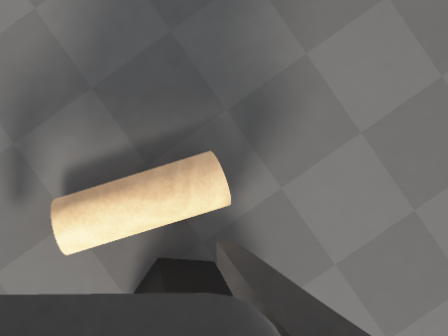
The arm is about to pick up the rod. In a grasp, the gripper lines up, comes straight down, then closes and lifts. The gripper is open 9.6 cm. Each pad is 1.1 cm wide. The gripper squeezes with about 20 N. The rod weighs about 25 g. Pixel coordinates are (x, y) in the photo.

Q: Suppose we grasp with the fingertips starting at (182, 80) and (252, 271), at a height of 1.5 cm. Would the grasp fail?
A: No.
